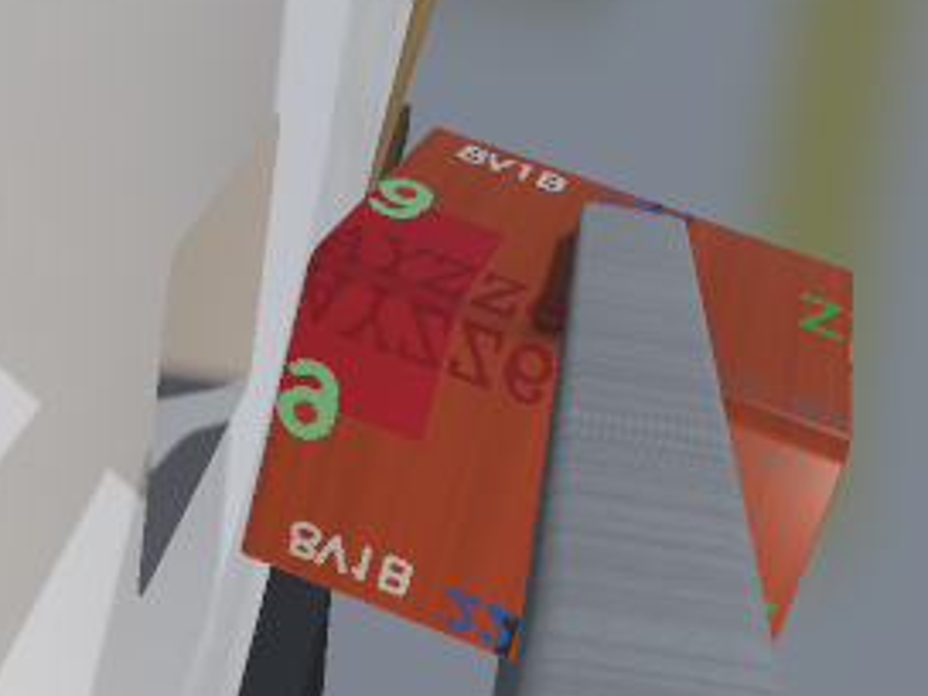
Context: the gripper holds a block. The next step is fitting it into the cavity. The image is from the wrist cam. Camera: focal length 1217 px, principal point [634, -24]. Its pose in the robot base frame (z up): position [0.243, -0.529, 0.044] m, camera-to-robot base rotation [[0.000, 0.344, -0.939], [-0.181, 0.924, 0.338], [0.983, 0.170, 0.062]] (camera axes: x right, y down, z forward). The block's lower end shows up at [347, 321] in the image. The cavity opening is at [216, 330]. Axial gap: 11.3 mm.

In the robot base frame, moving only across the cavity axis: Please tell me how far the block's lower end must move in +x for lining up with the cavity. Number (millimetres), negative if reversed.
4.8

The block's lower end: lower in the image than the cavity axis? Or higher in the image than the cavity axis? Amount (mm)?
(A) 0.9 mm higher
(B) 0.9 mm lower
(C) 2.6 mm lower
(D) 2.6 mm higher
D

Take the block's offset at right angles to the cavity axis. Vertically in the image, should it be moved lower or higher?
Lower

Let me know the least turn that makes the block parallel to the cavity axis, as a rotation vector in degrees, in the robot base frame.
[5, -12, 0]

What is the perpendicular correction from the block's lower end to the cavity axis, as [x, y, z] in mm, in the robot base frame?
[4.8, -0.4, 0.0]

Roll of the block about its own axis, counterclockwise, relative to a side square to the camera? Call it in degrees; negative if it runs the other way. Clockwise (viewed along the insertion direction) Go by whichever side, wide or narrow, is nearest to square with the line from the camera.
35

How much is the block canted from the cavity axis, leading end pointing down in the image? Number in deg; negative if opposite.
-11

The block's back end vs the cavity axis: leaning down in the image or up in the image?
Down

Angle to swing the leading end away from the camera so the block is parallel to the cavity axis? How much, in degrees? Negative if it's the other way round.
-7
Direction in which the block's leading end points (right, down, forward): [-0.94, -0.31, 0.11]
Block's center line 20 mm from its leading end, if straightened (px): [548, 352]
